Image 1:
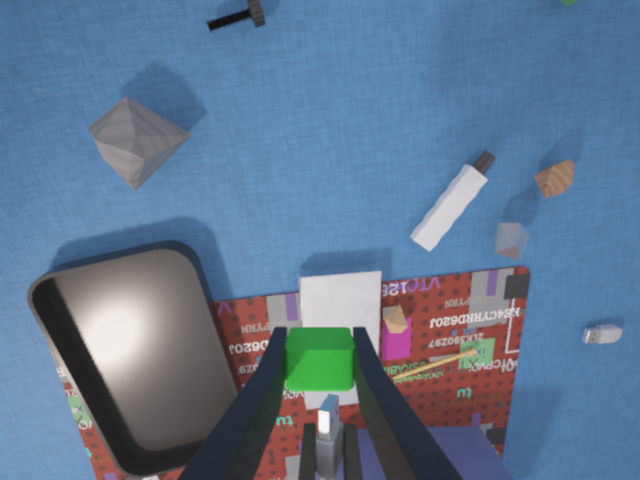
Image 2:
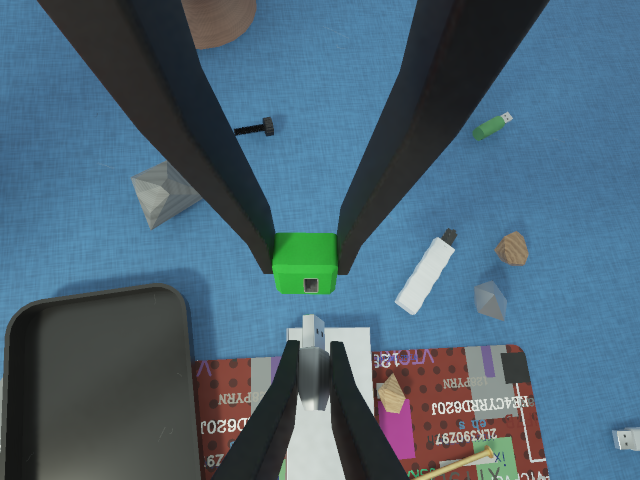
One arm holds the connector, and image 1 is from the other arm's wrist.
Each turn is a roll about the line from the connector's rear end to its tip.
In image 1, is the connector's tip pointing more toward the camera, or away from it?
toward

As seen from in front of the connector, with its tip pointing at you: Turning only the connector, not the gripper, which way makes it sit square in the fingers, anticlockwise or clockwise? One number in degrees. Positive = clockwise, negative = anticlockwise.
-21

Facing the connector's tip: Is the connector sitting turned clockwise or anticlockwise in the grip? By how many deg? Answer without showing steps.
21° clockwise
